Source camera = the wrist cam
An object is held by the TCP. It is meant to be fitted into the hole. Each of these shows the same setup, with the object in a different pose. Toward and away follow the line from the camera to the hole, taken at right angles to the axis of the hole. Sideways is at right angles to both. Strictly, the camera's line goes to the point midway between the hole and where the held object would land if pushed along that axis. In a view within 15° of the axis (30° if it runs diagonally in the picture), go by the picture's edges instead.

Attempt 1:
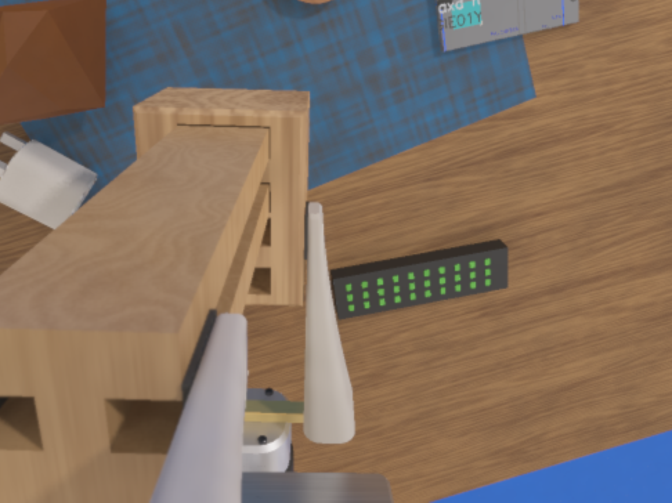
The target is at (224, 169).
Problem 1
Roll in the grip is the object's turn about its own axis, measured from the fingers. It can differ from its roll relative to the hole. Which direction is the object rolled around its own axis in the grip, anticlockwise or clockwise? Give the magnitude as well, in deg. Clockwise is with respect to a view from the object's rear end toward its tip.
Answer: 0.0°
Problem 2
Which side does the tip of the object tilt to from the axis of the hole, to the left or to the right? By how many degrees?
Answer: 0.0°
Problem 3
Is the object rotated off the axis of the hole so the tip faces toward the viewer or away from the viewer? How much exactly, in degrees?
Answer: 0.0°
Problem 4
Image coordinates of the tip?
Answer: (224, 170)
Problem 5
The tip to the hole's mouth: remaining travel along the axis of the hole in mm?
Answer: 1.1 mm

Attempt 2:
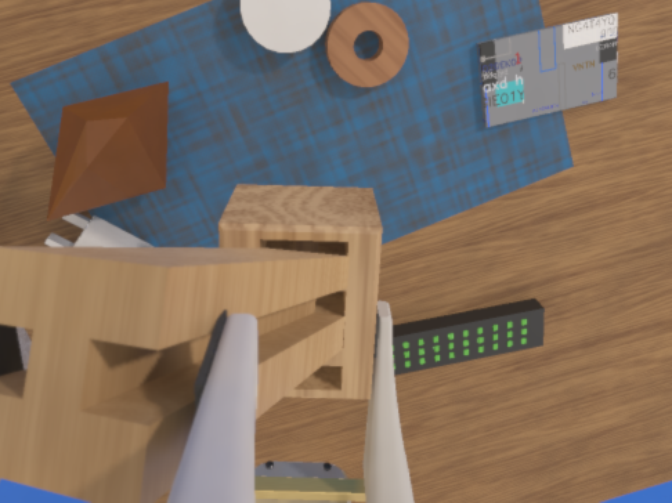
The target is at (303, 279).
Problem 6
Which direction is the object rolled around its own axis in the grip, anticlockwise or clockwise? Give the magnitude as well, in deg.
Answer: Clockwise, 3.7°
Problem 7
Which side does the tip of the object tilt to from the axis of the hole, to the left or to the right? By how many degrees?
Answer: Right, 16.9°
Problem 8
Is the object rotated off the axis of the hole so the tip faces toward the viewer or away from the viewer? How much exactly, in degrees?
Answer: Away, 25.4°
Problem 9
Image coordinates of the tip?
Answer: (302, 296)
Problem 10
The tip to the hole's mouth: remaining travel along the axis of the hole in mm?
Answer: 14.7 mm

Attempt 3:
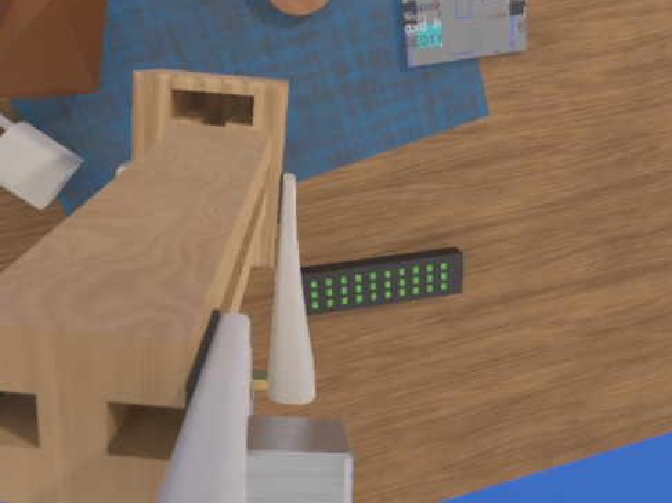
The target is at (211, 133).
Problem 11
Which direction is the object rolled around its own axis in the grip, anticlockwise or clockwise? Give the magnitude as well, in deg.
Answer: Clockwise, 4.8°
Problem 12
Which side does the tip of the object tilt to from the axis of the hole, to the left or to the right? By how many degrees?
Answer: Right, 2.8°
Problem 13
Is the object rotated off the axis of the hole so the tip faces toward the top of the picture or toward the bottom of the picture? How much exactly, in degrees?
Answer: Up, 5.9°
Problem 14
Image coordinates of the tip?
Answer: (224, 170)
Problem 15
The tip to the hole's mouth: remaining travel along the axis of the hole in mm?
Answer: Can't tell exactly when looking along the axis: probably 9 to 36 mm. A look from the side would help.

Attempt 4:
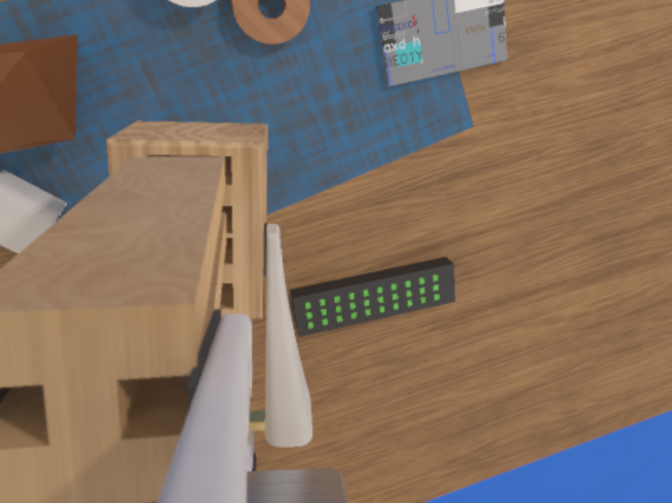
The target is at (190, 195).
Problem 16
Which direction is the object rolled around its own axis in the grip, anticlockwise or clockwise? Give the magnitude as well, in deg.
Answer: Anticlockwise, 0.5°
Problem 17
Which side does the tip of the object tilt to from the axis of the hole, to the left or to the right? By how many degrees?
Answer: Left, 2.1°
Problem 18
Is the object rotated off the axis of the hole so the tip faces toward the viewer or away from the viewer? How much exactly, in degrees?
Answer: Away, 5.2°
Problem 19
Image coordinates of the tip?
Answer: (180, 200)
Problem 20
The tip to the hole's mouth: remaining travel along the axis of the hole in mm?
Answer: 23.8 mm

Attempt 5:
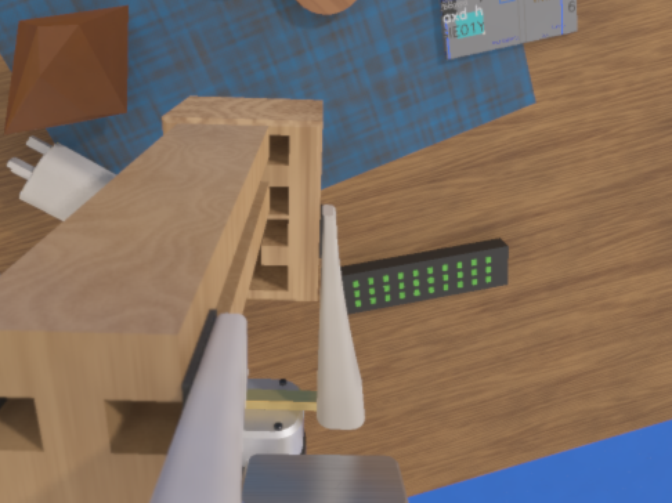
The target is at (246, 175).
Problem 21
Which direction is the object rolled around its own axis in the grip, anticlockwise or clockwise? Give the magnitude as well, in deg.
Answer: 0.0°
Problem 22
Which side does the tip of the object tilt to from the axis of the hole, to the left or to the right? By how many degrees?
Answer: 0.0°
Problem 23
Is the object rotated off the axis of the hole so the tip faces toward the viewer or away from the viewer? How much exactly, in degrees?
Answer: Toward, 0.1°
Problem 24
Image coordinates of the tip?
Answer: (224, 168)
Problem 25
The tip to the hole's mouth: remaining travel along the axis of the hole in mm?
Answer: 16.8 mm

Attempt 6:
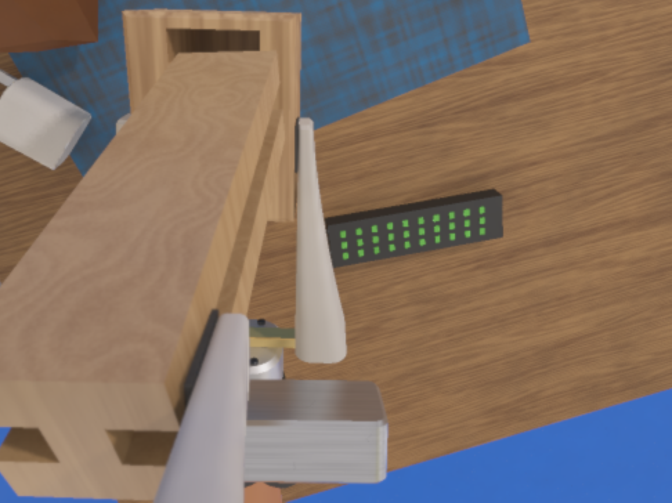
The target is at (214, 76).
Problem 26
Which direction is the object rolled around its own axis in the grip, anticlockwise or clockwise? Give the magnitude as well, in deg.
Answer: Anticlockwise, 4.1°
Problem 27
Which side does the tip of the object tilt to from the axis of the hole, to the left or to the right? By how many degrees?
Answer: Right, 2.6°
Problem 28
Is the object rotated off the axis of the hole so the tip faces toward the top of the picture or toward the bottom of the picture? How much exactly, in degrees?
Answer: Up, 15.7°
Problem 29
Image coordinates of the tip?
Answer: (234, 97)
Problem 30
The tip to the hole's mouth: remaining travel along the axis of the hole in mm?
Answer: Can't tell exactly when looking along the axis: probably 0 to 21 mm. A look from the side would help.

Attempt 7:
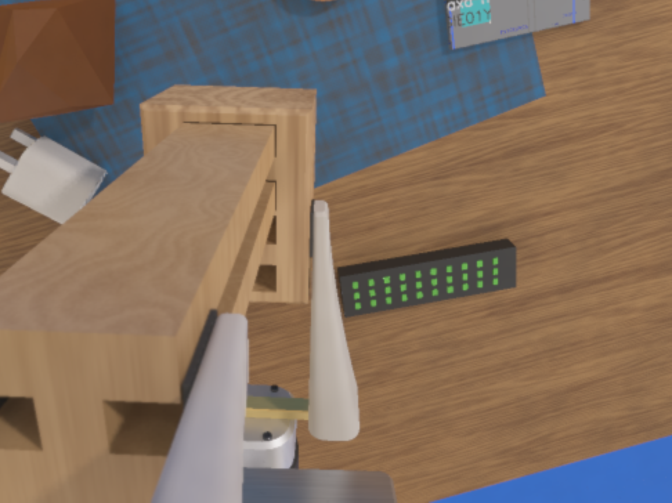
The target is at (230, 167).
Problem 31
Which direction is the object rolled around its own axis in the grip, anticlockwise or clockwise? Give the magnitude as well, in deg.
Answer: 0.0°
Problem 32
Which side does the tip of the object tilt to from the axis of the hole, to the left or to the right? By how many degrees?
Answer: 0.0°
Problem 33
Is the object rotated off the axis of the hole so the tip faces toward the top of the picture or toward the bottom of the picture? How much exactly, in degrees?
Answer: Up, 0.2°
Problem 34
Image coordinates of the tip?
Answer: (230, 167)
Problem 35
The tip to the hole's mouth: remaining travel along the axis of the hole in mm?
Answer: 2.2 mm
